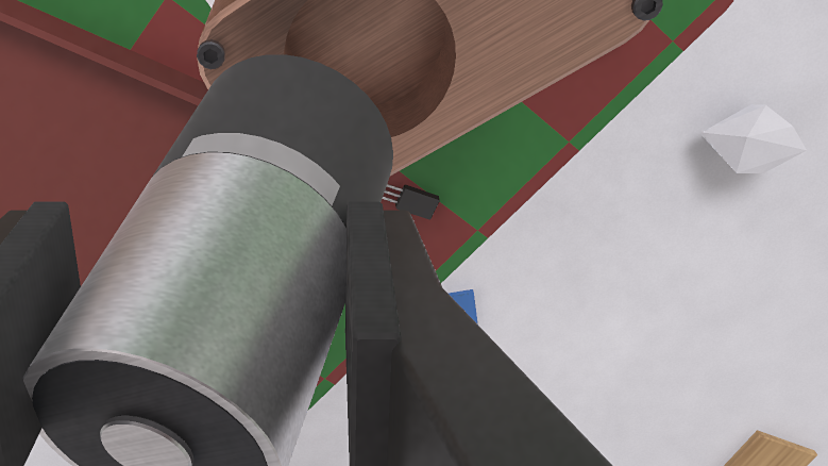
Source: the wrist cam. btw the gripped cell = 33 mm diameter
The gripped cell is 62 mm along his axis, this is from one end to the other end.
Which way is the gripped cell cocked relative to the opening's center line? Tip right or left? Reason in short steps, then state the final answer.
Tip at x=296, y=142
50 mm back along its center line: x=183, y=373
If it were straight, that would be at x=282, y=318
The difference has a component of 108.4 px left
At about 8.15 px/mm, that's 108.4 / 8.15 = 13.3 mm
Its back end leans asin(13.3 / 50) = 15° that way, so its tip points right
So: Right
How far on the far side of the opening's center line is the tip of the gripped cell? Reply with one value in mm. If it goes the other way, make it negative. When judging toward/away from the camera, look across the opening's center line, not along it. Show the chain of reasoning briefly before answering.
Tip at x=296, y=142, opening at x=369, y=61
Gap along the axis ≈ 34.4 mm
Pushed straight in, it lands at x=301, y=70
Its miss has a component of 7.8 px away from the camera
Scale that way ≈ 4.92 px/mm
Offset = 7.8 / 4.92 = 1.6 mm
So: +1.6
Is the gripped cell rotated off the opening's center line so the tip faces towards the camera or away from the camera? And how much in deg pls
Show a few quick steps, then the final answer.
Tip at x=296, y=142
50 mm back along its center line: x=183, y=373
If it were straight, that would be at x=282, y=318
The difference has a component of 67.3 px away from the camera
At about 6.53 px/mm, that's 67.3 / 6.53 = 10.3 mm
Its back end leans asin(10.3 / 50) = 12° that way, so its tip points towards the camera
So: 12° towards
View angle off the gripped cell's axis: 40°
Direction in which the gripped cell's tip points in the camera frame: [0.26, -0.70, 0.67]
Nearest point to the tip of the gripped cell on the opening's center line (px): x=377, y=131
